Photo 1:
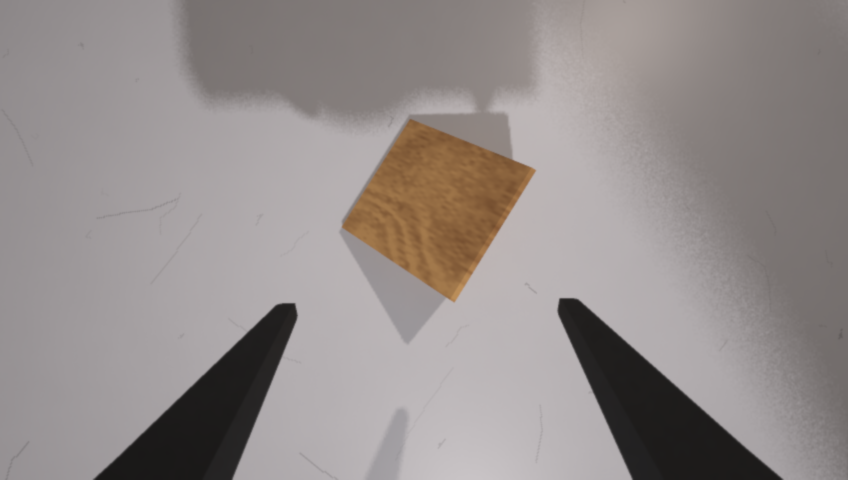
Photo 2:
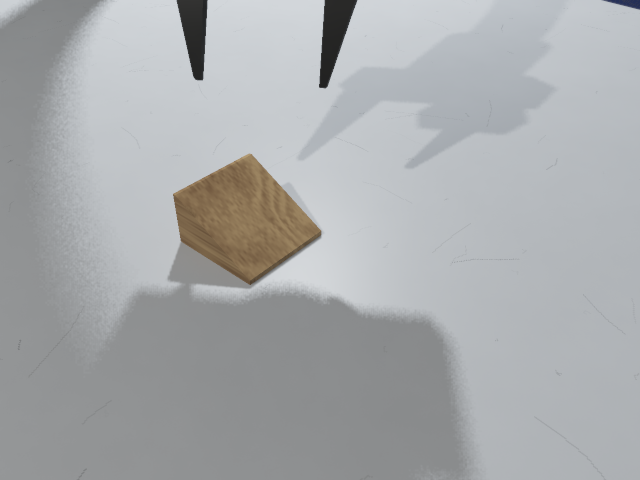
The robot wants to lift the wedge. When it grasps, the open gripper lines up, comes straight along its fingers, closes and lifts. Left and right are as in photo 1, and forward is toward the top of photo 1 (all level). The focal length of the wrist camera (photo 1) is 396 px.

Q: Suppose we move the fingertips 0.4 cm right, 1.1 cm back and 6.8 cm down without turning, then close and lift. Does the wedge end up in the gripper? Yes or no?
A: No

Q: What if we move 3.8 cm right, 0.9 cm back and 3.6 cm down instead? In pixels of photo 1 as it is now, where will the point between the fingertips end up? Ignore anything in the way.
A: [541, 321]

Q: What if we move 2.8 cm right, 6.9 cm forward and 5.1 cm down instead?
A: [501, 106]

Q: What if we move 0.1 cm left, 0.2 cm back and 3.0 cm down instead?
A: [424, 301]

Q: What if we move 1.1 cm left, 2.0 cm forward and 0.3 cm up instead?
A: [379, 224]

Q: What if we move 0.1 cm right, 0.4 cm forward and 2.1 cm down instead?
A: [429, 286]

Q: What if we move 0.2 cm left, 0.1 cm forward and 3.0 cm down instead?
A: [420, 290]

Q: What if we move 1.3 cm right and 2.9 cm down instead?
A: [466, 295]

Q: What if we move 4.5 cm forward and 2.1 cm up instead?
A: [427, 87]
